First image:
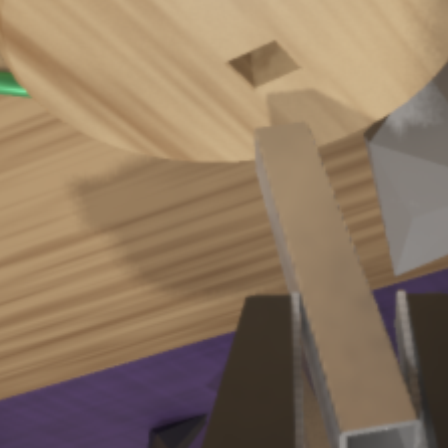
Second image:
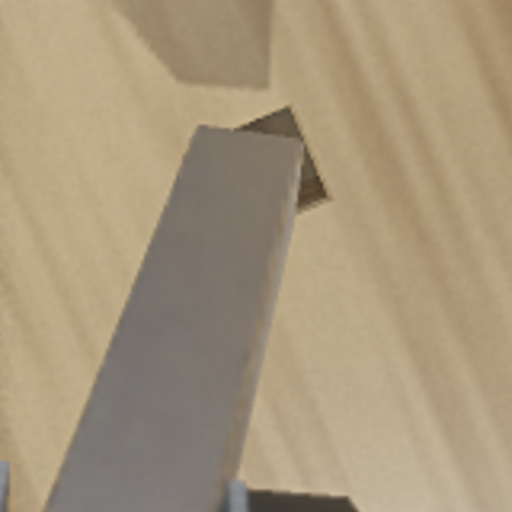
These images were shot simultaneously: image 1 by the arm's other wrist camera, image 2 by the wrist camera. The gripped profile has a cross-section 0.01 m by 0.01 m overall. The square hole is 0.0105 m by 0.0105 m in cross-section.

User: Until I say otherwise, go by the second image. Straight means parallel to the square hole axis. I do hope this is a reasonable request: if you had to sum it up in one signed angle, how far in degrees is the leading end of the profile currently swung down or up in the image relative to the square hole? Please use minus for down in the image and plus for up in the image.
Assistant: +21.3°

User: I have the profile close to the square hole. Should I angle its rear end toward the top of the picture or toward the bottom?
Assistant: Top

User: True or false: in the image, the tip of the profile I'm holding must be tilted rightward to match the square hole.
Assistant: False

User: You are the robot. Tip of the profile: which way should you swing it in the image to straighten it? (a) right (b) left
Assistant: b

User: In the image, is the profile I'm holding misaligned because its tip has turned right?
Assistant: Yes

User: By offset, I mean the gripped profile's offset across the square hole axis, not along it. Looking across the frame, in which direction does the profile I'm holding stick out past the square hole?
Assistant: To the left.

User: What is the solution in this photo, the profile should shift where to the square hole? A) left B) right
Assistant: B

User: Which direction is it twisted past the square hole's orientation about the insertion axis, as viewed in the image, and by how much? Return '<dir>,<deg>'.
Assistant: clockwise,30.4

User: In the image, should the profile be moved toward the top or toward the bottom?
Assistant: Bottom

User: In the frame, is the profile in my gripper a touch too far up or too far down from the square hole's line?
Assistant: up
